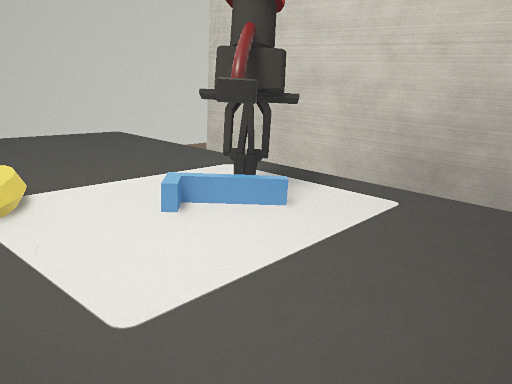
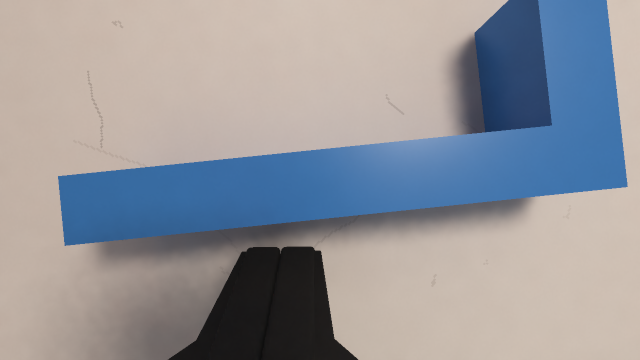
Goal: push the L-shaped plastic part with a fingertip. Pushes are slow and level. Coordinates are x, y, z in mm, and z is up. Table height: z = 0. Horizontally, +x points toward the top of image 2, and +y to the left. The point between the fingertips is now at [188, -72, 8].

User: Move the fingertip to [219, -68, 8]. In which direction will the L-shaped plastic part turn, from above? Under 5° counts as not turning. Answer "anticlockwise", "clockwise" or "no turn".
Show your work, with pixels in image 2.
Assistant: The push goes from [282, 279] to [266, 169].
In image 2, it goes mostly up.
The center of mass is at [382, 157]. Projected to the push's height, it's at [377, 159].
The push's line passes left of the center of mass.
Pushing up, left of the center of mass, turns it clockwise.
Answer: clockwise
